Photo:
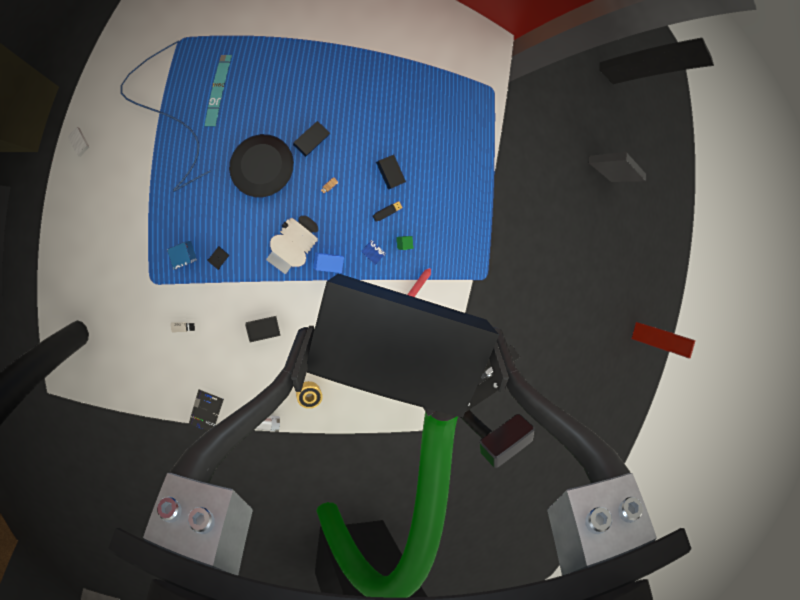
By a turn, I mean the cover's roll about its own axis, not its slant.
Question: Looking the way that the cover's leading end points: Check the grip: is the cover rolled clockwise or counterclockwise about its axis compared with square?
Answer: clockwise

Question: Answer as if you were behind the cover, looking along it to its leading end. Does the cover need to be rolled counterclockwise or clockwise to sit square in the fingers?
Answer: counterclockwise

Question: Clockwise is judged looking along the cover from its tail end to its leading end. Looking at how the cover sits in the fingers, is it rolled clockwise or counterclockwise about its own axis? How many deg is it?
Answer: clockwise, 17°

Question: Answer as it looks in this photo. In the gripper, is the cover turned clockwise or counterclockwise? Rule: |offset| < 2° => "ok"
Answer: clockwise
